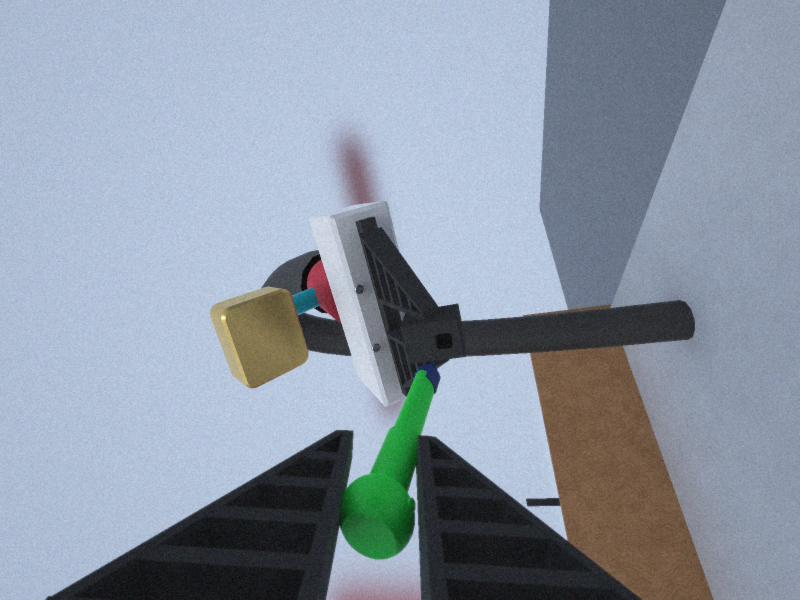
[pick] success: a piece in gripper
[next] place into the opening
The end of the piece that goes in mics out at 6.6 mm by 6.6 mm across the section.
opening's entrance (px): (443, 341)
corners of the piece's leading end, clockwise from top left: (420, 366), (433, 362), (439, 374), (426, 378)
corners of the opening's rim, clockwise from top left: (433, 334), (450, 332), (453, 347), (437, 349)
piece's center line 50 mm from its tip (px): (386, 488)
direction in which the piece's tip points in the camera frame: [0.26, -0.33, 0.91]
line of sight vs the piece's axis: 32°
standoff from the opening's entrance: 25.2 mm
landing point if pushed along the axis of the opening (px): (434, 337)

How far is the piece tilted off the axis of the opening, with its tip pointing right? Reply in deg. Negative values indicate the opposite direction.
+6

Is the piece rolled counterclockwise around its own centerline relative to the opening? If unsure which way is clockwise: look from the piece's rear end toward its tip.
yes

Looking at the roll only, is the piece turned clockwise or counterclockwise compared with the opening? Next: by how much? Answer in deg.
counterclockwise, 13°

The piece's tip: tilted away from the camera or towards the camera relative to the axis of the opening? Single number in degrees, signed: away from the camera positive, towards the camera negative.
0

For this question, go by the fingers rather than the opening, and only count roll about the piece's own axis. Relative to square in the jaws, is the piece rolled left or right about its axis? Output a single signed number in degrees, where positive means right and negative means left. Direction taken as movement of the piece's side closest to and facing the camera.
-30

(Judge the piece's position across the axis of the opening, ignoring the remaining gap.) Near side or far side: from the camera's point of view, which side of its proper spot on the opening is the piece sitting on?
Near side

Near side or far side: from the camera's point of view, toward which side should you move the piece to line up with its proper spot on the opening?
Far side

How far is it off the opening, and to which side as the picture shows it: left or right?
3.8 mm to the left

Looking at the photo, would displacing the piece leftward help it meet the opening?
No
